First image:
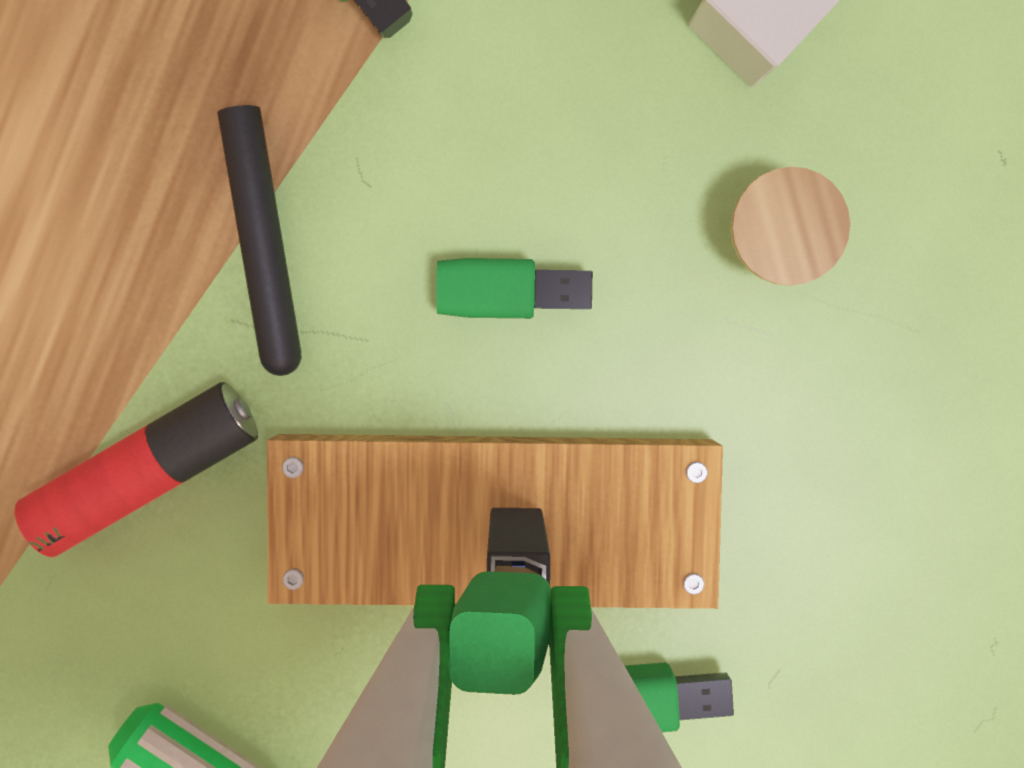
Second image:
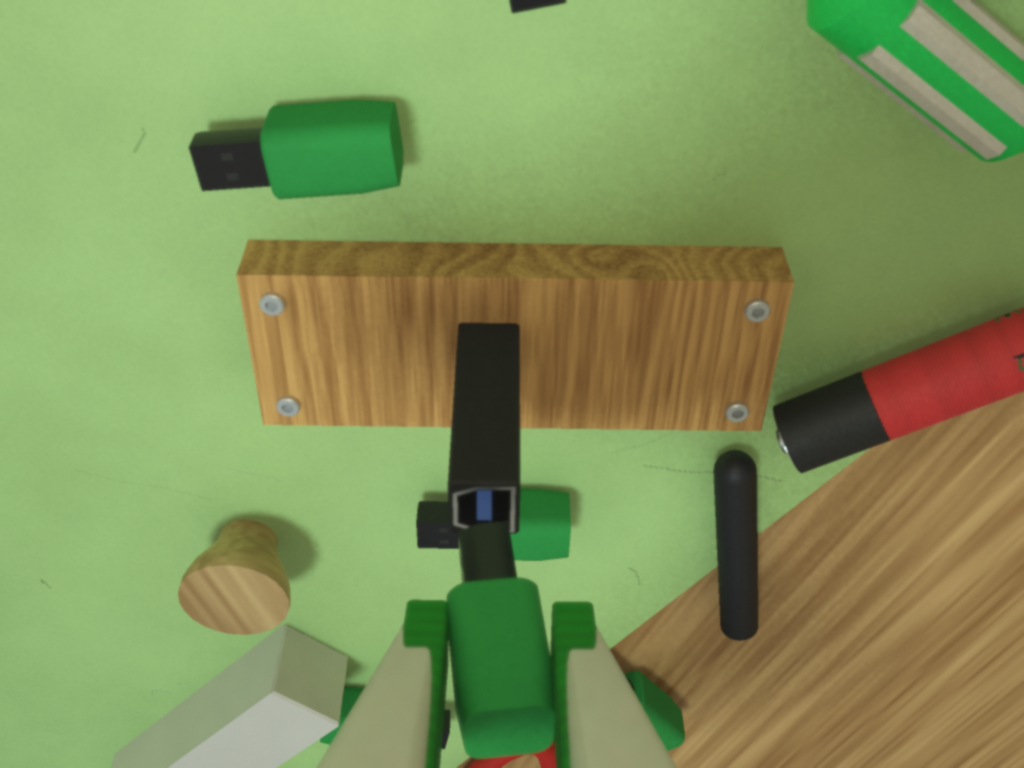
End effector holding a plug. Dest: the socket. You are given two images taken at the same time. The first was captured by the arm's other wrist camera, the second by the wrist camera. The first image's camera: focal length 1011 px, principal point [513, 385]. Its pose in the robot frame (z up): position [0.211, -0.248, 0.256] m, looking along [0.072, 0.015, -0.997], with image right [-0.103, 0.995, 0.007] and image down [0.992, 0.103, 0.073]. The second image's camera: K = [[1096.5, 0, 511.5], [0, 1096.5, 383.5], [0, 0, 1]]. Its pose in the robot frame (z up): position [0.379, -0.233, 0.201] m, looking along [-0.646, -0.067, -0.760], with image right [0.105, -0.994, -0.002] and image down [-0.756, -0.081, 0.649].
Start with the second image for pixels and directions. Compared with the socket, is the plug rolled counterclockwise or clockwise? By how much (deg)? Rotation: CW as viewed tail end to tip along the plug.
0°
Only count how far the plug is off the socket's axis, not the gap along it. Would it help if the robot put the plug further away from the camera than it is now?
No
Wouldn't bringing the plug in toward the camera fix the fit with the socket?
Yes
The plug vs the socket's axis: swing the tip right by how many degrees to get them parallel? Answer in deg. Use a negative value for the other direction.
7
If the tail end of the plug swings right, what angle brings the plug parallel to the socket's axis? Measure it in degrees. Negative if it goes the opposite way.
-7
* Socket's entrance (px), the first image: [518, 585]
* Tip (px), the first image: [518, 590]
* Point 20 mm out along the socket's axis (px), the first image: [519, 621]
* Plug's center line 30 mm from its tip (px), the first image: [493, 648]
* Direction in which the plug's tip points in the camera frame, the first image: [0.12, -0.06, 0.99]
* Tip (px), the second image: [483, 540]
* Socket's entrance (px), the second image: [484, 509]
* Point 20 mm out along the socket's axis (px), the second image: [480, 617]
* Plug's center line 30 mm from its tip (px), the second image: [507, 719]
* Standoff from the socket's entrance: 5 mm
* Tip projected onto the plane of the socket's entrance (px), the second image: [484, 513]
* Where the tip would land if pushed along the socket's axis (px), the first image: [518, 581]
